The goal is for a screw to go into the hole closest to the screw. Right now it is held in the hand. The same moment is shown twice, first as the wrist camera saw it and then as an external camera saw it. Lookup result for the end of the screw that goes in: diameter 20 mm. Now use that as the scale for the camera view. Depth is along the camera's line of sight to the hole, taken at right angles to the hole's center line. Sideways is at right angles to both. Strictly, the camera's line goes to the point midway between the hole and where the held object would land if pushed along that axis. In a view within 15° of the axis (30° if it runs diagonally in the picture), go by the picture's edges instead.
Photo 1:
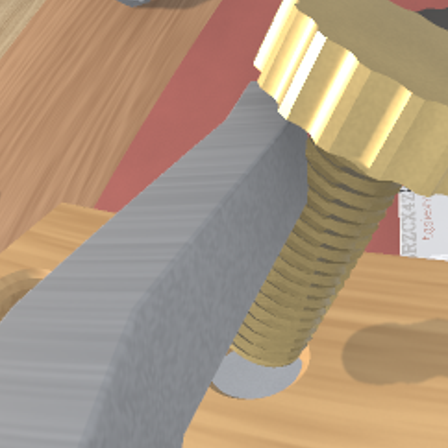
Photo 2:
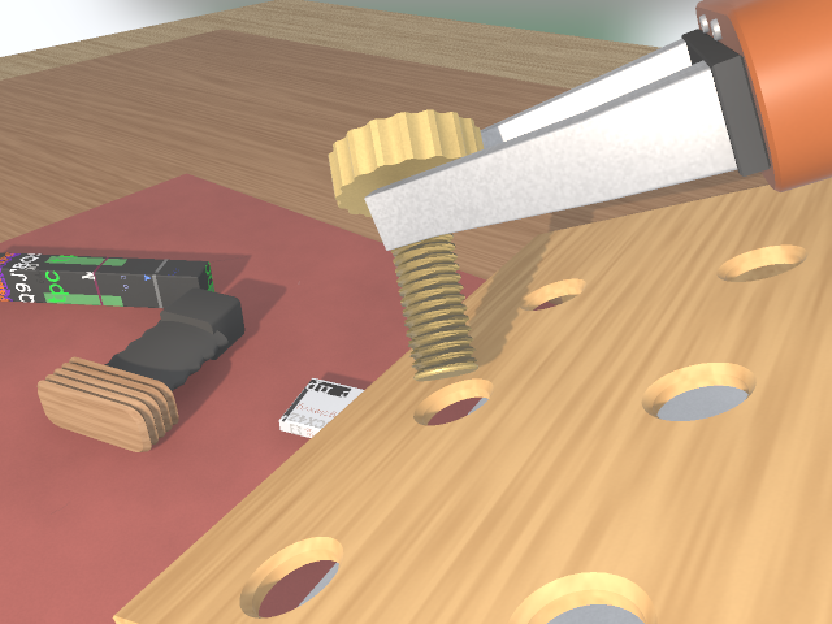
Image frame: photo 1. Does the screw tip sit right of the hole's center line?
Yes
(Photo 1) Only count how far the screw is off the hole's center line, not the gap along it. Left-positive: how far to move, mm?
2.6 mm
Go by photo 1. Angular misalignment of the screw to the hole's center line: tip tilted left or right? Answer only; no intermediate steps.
Left
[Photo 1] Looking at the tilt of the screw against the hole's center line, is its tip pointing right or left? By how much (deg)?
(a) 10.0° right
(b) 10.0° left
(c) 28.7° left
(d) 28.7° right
c
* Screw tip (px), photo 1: (259, 334)
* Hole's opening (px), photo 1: (253, 358)
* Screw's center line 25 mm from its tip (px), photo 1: (304, 252)
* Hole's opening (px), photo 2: (453, 401)
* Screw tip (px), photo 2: (446, 375)
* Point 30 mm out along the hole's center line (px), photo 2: (414, 311)
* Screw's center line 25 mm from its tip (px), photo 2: (431, 293)
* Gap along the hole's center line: 7.4 mm
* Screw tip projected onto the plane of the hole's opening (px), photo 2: (455, 396)
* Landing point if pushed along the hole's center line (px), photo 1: (265, 358)
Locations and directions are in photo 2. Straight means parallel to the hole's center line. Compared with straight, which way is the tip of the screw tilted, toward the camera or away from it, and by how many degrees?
Toward the camera, 27.4°
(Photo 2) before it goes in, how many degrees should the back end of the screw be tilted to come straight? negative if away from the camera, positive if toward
+27.4°
